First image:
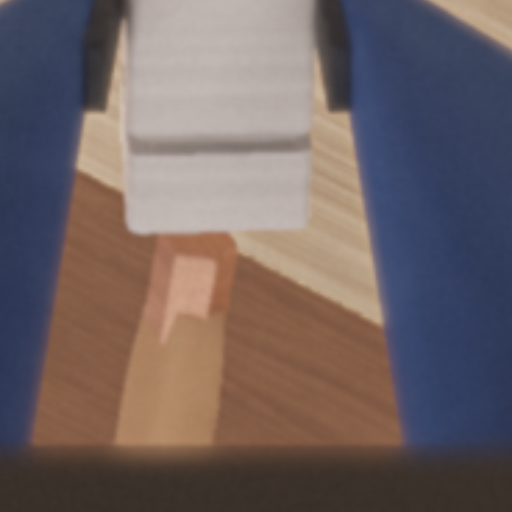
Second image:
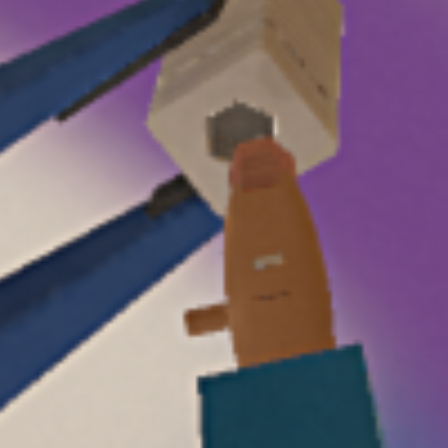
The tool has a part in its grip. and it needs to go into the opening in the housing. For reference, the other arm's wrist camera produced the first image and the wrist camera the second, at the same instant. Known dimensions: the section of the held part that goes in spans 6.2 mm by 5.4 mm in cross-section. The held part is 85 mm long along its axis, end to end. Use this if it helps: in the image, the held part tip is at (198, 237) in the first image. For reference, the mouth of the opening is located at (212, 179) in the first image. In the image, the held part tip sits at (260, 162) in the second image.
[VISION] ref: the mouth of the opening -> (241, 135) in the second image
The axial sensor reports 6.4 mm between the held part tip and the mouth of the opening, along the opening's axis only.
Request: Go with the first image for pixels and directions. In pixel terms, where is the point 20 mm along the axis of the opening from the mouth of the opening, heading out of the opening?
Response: (208, 404)

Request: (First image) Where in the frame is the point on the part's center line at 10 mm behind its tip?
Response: (180, 342)

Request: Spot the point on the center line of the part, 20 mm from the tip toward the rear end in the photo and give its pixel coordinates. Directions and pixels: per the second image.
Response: (277, 293)

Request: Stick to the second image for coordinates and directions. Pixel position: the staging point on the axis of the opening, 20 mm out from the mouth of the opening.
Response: (225, 244)

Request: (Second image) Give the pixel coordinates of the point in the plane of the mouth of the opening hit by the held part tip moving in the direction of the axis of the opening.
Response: (264, 130)

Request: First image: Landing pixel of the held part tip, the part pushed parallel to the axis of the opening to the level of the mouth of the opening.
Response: (200, 163)

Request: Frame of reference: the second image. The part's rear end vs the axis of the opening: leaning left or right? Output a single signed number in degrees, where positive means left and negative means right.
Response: -8

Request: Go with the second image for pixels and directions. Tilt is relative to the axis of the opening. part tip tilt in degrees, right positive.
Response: -8

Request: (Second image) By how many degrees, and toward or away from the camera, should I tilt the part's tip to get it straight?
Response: 3 degrees, away from the camera.

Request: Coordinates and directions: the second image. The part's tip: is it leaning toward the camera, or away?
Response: toward

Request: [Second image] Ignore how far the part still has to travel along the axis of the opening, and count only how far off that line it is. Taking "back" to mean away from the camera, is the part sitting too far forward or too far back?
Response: too far forward

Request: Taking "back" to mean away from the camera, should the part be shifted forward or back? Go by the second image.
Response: back

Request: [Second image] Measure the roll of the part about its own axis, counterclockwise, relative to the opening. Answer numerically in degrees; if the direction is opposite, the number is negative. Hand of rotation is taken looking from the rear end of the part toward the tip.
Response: -22

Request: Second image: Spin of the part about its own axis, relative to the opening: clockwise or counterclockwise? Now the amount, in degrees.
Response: clockwise, 22 degrees

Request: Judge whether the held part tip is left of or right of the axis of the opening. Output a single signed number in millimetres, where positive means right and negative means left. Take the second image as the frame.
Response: 2

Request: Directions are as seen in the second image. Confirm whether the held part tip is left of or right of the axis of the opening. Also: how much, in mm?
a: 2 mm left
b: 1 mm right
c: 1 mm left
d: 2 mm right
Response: d

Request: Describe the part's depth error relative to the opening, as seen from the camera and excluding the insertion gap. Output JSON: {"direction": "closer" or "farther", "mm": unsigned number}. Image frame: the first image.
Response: {"direction": "farther", "mm": 2}
